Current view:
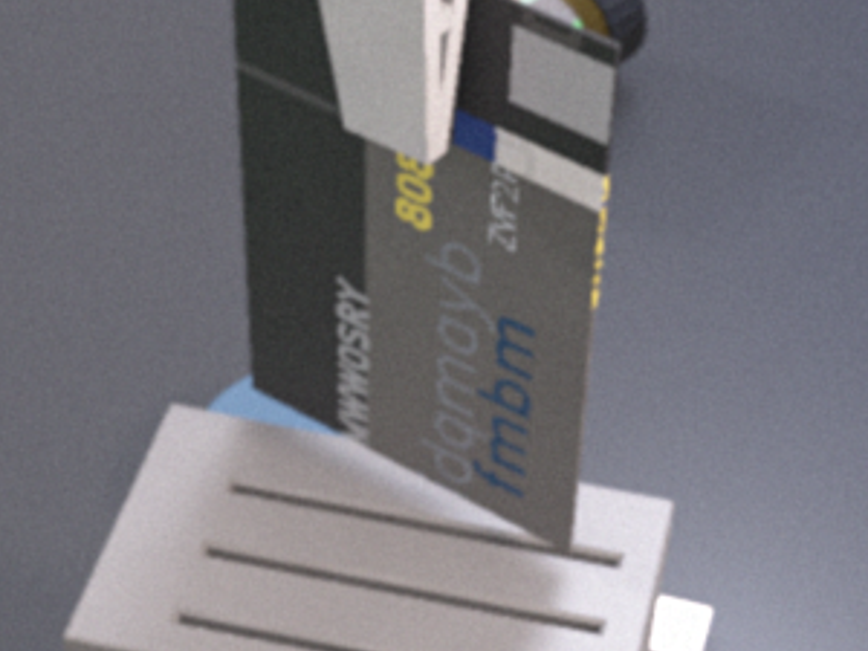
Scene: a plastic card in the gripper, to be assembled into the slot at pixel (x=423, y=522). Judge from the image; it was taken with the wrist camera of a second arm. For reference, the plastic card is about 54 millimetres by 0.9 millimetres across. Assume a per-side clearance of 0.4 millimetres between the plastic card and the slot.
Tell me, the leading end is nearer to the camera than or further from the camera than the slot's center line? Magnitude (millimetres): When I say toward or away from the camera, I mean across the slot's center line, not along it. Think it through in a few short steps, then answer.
Leading end at (408, 468), slot at (423, 522)
Gap along the axis ≈ 2.7 mm
Pushed straight in, it lands at (407, 481)
Its miss has a component of 39.6 px further from the camera
Scale that way ≈ 5.12 px/mm
Offset = 39.6 / 5.12 = 7.7 mm
So: 7.7 mm further
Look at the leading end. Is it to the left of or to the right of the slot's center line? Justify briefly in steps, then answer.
Leading end at (408, 468), slot at (423, 522)
Gap along the axis ≈ 2.7 mm
Pushed straight in, it lands at (407, 481)
Its miss has a component of 18.0 px to the left
Scale that way ≈ 7.17 px/mm
Offset = 18.0 / 7.17 = 2.5 mm
So: Left
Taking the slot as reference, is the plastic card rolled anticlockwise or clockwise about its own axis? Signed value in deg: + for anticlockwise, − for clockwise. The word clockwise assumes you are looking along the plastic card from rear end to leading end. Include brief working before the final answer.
Across its leading end, its midline runs from (261, 391) to (562, 548)
Matched to the slot, that would run from (231, 434) to (587, 502)
So it's rolled about 21° clockwise
So: -21
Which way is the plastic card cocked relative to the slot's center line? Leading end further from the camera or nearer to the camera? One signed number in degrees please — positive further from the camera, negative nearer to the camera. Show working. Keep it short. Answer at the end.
Leading end at (408, 468)
50 mm back along its center line: (413, 197)
If it were straight, that would be at (421, 186)
The difference has a component of 11.2 px nearer to the camera
At about 4.99 px/mm, that's 11.2 / 4.99 = 2.2 mm
Its rear end leans asin(2.2 / 50) = 3° that way, so its leading end points further from the camera
So: 3
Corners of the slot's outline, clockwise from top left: (237, 480), (614, 555), (612, 564), (234, 489)
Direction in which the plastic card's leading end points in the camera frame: [-0.06, 0.67, 0.74]
